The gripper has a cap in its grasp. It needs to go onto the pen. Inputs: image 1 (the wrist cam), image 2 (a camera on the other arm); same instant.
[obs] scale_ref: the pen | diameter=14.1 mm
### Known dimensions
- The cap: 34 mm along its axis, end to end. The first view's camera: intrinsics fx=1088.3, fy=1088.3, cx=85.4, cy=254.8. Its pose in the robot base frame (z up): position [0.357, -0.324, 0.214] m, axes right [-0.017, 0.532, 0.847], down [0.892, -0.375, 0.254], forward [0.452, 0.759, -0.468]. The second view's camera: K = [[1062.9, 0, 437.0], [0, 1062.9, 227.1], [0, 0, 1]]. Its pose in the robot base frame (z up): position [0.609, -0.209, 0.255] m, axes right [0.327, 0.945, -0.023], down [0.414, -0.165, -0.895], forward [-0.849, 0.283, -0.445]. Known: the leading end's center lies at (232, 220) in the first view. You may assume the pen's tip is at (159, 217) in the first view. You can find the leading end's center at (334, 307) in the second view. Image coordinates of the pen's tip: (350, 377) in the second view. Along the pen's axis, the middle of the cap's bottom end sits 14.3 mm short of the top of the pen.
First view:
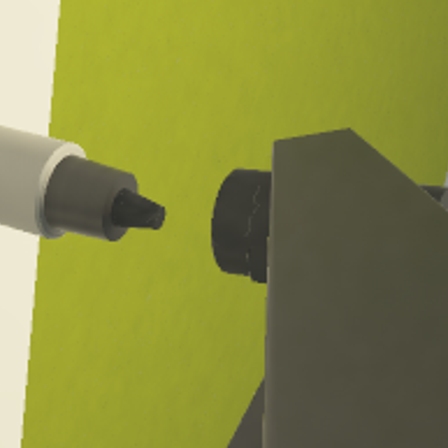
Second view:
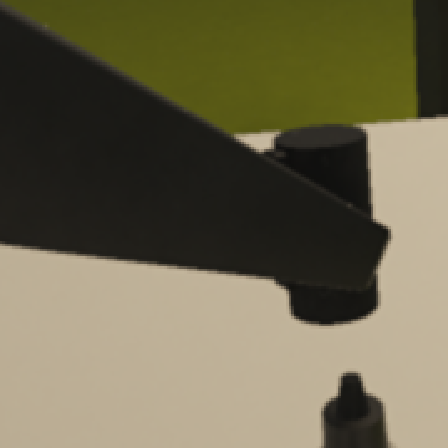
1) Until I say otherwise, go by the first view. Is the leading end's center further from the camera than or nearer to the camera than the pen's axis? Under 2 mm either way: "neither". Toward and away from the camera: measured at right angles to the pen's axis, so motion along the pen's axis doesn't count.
Nearer
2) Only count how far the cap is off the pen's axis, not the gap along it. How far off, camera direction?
3 mm too close to the camera.
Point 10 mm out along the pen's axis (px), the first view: (211, 231)
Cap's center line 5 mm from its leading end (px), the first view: (260, 224)
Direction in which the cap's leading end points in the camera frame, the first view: [-0.85, -0.12, 0.51]
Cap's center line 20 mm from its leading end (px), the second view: (326, 210)
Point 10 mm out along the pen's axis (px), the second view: (347, 334)
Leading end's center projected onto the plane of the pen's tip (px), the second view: (339, 369)
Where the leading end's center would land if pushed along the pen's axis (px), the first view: (157, 201)
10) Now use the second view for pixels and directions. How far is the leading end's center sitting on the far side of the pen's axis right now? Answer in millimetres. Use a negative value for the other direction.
3
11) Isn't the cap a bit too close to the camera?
No
